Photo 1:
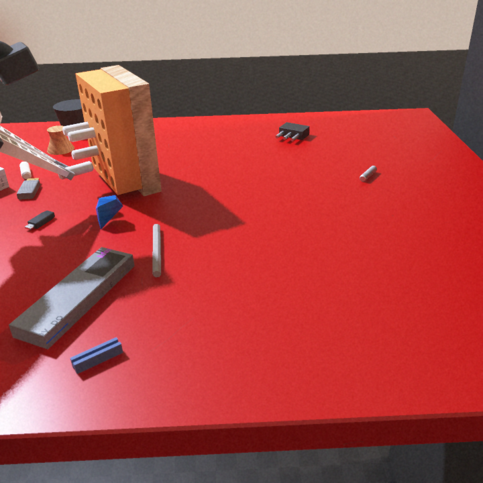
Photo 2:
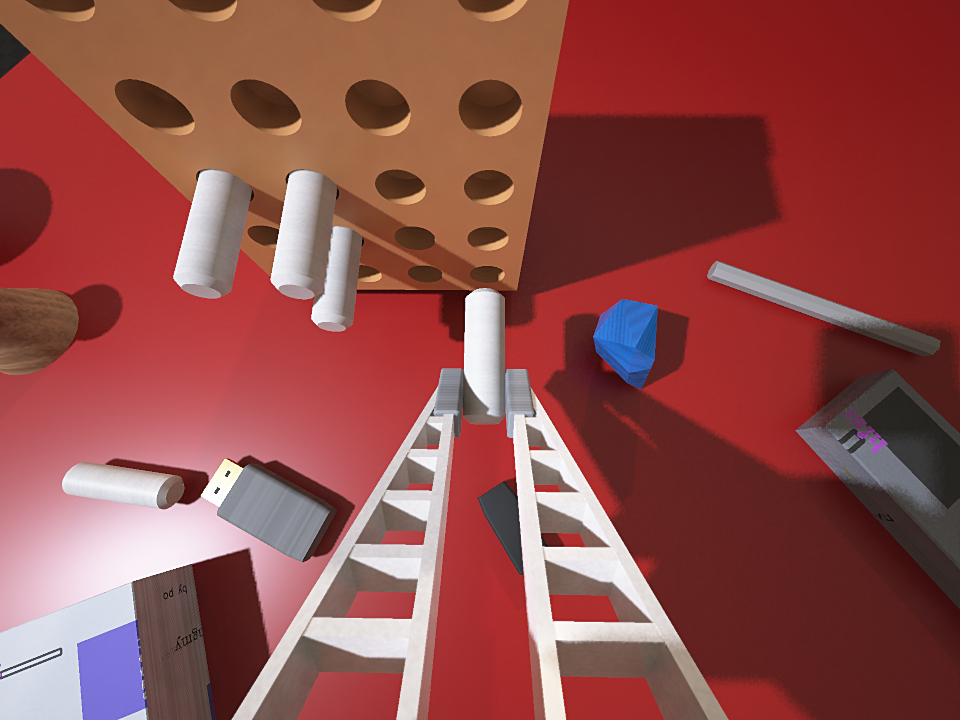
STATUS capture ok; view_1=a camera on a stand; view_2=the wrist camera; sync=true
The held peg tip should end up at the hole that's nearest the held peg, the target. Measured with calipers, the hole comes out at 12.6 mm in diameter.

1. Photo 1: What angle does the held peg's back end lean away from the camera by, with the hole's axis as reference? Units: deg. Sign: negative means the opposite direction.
1

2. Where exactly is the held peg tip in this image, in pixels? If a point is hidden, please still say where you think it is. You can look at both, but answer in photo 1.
(92, 165)

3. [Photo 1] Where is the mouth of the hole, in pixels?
(109, 163)

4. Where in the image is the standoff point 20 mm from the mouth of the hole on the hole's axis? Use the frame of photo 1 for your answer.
(91, 167)

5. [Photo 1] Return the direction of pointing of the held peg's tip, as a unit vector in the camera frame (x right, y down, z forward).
[0.86, -0.33, 0.39]

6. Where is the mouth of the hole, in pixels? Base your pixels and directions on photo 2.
(487, 239)

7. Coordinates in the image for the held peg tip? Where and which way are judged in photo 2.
(485, 293)

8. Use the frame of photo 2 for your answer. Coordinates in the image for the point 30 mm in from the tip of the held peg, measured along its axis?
(484, 397)

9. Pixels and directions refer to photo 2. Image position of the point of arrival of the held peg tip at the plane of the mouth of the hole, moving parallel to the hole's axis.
(485, 236)

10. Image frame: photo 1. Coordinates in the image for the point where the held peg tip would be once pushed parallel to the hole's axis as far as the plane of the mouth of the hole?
(109, 161)
